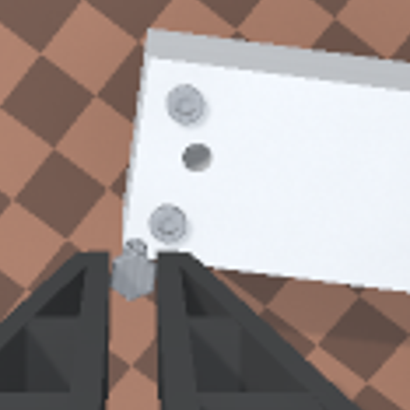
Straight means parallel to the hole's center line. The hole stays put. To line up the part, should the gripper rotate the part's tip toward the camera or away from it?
Rotate the tip 10° toward the camera.

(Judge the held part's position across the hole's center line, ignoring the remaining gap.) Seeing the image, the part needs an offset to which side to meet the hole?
The right

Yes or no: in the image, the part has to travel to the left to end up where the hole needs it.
No

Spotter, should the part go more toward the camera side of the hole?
Yes
